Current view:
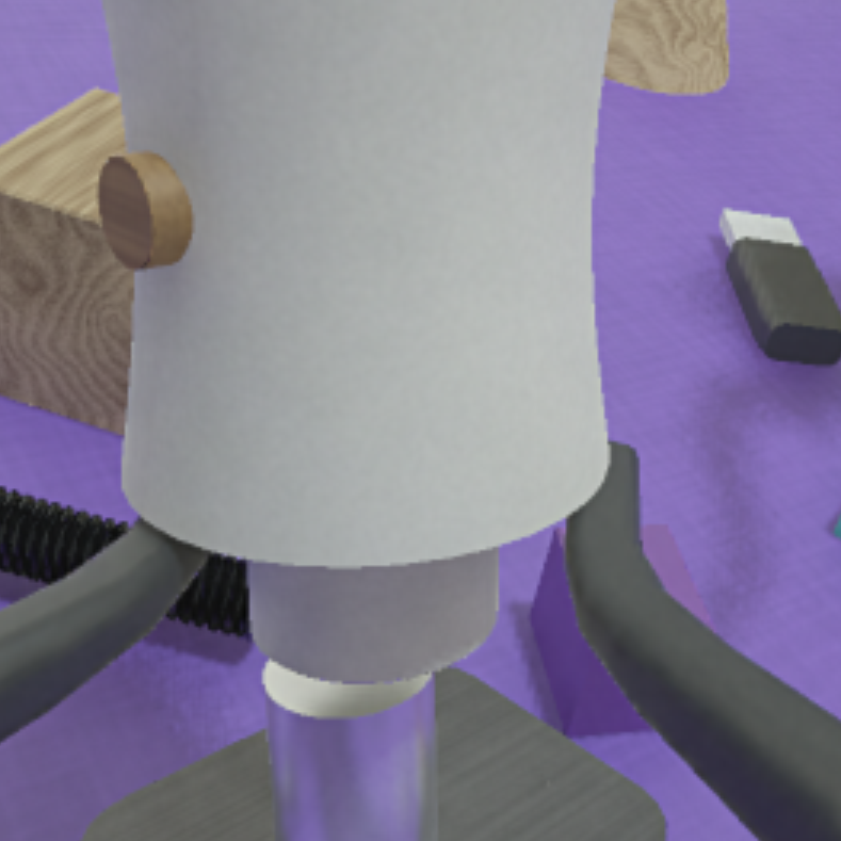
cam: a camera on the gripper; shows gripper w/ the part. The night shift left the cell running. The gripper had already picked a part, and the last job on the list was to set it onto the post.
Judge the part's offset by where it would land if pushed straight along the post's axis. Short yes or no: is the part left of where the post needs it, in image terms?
No
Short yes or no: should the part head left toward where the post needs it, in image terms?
Yes
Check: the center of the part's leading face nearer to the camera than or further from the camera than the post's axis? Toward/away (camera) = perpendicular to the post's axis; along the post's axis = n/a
Nearer
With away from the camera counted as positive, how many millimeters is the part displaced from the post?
-3.8 mm
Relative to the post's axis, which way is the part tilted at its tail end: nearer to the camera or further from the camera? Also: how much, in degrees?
1° further
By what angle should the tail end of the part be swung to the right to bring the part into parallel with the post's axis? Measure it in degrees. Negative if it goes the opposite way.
-1
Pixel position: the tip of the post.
(350, 666)
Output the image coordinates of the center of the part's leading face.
(376, 616)
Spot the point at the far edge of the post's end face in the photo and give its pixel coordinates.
(349, 621)
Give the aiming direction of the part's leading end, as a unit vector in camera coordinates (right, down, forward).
[-0.05, 0.95, 0.30]
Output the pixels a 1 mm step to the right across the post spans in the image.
10.6
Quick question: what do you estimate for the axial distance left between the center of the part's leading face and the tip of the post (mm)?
7.7
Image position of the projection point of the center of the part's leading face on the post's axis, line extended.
(347, 597)
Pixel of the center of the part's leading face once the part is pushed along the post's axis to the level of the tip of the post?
(379, 687)
